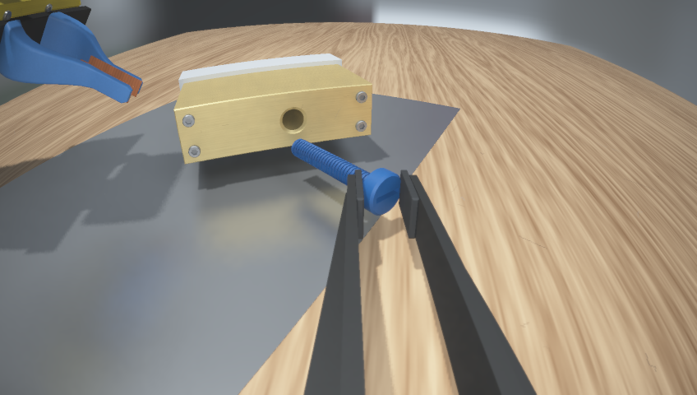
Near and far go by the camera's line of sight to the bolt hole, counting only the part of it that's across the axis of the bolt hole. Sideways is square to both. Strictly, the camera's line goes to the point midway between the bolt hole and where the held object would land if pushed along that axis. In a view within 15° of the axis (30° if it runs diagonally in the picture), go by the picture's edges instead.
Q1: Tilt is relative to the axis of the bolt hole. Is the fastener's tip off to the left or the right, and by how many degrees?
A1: The left, 19°

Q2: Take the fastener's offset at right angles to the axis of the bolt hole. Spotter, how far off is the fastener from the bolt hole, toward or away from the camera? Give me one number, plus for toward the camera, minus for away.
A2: -8.7 mm

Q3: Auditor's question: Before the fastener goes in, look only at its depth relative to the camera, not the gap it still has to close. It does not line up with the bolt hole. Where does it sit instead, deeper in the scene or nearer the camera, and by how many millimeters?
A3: Deeper in the scene, 8.7 mm

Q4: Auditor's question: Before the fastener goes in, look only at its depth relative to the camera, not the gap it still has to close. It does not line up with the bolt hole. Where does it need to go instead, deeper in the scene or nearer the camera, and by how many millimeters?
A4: Nearer the camera, 8.7 mm
